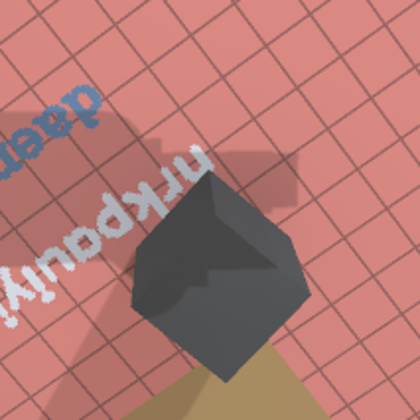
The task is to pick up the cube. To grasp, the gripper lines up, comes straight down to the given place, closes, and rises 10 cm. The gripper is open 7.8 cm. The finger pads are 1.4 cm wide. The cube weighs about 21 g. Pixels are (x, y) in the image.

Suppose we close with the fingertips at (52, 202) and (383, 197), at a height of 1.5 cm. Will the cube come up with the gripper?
No
